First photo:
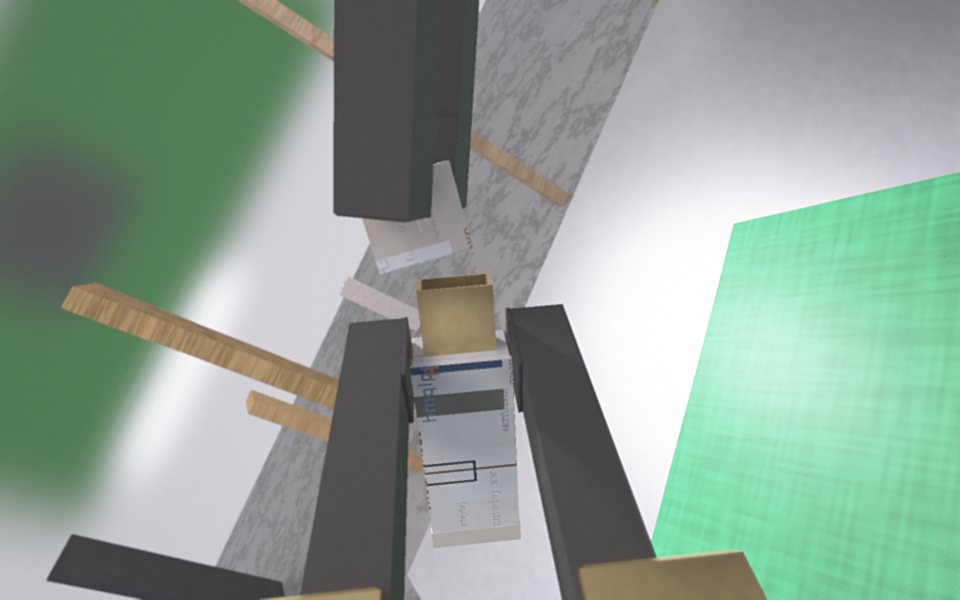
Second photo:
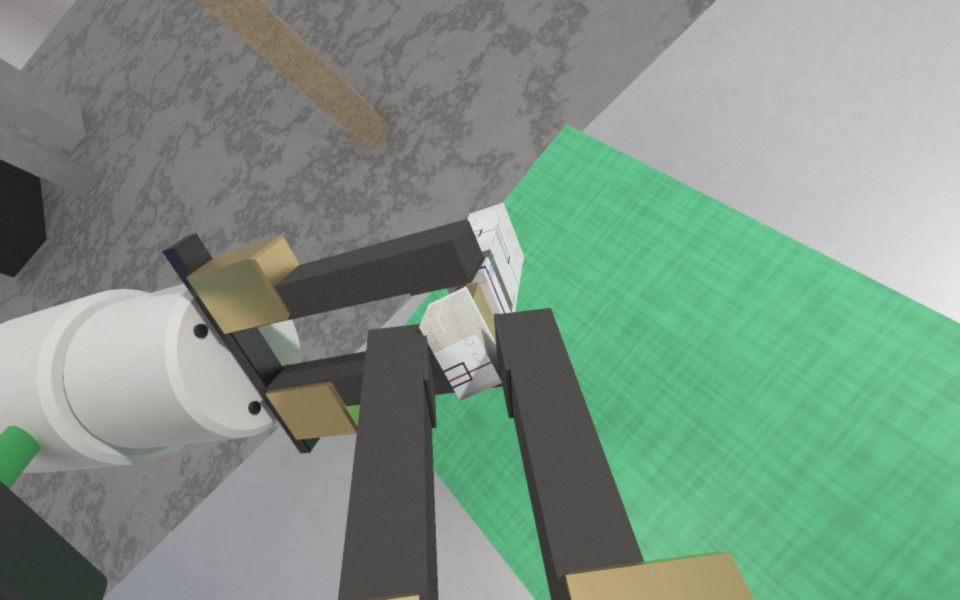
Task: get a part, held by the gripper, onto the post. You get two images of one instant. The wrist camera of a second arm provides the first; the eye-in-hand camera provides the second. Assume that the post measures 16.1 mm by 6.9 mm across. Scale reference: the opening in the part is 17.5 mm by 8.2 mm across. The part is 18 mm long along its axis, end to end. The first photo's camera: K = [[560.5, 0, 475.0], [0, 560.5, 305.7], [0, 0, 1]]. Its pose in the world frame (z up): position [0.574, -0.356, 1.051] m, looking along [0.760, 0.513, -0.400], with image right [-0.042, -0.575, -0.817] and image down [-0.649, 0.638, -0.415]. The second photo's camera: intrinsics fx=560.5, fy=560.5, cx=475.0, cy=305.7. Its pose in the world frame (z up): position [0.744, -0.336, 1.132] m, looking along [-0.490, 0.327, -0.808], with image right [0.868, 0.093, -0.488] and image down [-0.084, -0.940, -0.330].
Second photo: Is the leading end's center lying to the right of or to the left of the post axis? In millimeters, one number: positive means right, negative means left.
-1.6
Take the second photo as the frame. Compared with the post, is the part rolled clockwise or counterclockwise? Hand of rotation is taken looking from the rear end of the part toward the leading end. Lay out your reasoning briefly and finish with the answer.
Across its leading end, its midline runs from (447, 337) to (484, 320)
Matched to the post, that would run from (446, 335) to (485, 322)
So it's rolled about 7° counterclockwise
Final answer: counterclockwise
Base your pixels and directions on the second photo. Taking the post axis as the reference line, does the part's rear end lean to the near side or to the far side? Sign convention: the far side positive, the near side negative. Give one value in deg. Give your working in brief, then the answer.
Leading end at (465, 329)
10 mm back along its center line: (463, 342)
If it were straight, that would be at (459, 351)
The difference has a component of 8.7 px to the near side
At about 3.47 px/mm, that's 8.7 / 3.47 = 2.5 mm
Its rear end leans asin(2.5 / 10) = 14° that way, so its leading end points to the far side
Final answer: -14
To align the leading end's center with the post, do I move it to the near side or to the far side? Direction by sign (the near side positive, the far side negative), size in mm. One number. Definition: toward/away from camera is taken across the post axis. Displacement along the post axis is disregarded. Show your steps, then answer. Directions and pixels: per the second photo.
The second photo: leading end at (465, 329), post at (469, 337)
The first photo: leading end at (425, 257), post at (454, 281)
Let g be the gap along the axis, d the offset away from the second photo's camera, and s the offset to the right in the second photo
s ≈ -1.6 mm
In the second photo it looks -1.9 mm out along the axis: 0.56 g + 0.83 d + 0.01 s = -1.9
In the first photo it looks 5.7 mm out along the axis: 0.92 g - 0.22 d + 0.32 s = 5.7
Solving: g = 5.3 mm, d = -5.9 mm
Final answer: -5.9
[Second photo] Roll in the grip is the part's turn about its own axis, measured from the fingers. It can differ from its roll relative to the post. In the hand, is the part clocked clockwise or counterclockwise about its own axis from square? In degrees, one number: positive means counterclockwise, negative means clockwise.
21
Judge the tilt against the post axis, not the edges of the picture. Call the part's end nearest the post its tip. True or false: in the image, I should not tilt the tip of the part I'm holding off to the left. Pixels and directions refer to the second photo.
True
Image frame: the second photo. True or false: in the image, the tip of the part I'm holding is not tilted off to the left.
False
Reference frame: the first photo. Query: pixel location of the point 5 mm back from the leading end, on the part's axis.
(418, 235)
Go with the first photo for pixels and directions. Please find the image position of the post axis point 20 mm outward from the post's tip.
(445, 189)
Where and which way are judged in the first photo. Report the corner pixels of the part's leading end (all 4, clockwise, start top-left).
(380, 266), (466, 241), (472, 248), (380, 275)
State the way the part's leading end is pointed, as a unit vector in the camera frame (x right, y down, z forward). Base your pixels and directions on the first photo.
[0.26, 0.93, 0.27]
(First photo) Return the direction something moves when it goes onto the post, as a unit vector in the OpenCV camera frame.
[0.07, 0.90, 0.43]
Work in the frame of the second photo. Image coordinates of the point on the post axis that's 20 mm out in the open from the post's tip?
(457, 383)
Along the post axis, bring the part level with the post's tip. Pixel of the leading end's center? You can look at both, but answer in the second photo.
(468, 318)
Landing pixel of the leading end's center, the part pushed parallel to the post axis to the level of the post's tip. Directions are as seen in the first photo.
(427, 280)
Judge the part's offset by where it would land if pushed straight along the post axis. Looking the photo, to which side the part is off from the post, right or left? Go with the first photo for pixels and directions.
Left
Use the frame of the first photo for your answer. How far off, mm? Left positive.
5.6 mm
